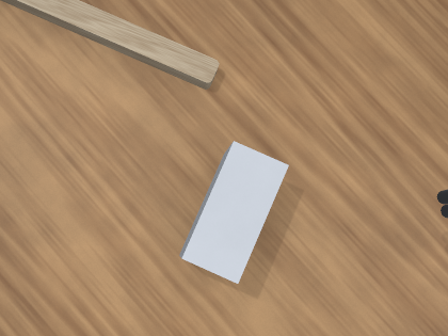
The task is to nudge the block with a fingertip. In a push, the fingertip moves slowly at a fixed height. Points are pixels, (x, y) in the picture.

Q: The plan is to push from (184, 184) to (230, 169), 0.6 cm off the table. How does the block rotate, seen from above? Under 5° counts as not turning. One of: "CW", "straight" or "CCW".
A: CW
